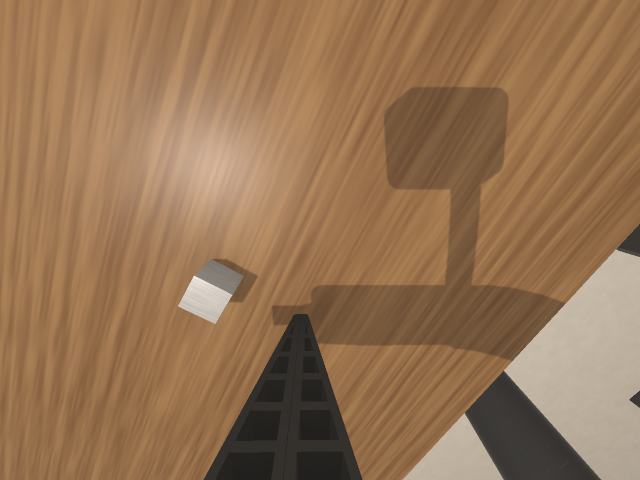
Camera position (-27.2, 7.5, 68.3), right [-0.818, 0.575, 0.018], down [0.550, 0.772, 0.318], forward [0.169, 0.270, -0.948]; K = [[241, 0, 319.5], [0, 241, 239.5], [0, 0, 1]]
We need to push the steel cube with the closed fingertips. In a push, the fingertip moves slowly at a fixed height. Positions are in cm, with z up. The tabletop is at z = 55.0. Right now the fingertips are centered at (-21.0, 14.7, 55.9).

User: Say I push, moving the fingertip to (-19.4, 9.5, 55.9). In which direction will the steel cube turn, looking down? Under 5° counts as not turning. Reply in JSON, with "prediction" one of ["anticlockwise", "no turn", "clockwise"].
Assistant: {"prediction": "anticlockwise"}
